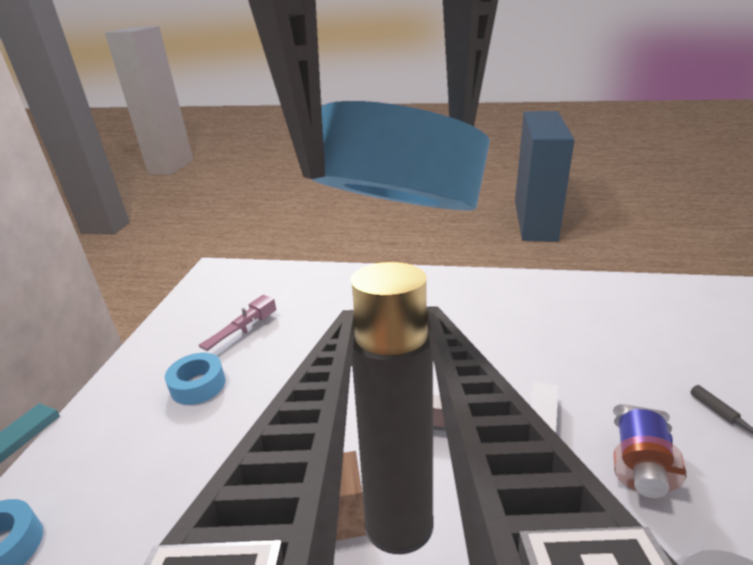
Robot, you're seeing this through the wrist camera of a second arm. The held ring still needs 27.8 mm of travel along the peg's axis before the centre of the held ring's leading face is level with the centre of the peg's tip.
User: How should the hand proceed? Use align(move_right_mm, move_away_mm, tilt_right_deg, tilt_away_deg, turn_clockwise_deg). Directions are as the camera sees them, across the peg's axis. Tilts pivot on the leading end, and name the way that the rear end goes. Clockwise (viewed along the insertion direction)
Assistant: align(-2.1, 2.5, -13, -20, 0)

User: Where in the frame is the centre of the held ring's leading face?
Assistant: (392, 194)

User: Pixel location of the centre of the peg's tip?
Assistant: (388, 277)

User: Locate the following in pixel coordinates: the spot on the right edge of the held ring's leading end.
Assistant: (475, 210)

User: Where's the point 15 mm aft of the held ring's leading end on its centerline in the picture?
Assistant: (401, 143)

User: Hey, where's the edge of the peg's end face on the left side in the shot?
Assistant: (351, 278)

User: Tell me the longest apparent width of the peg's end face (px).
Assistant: 76 px

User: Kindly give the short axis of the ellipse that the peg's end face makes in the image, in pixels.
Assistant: 31 px

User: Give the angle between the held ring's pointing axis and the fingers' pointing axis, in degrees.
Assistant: 23°

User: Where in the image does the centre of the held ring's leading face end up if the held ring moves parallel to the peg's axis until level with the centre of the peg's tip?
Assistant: (395, 280)

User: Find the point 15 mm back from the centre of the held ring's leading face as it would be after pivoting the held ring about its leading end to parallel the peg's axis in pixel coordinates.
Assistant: (390, 142)
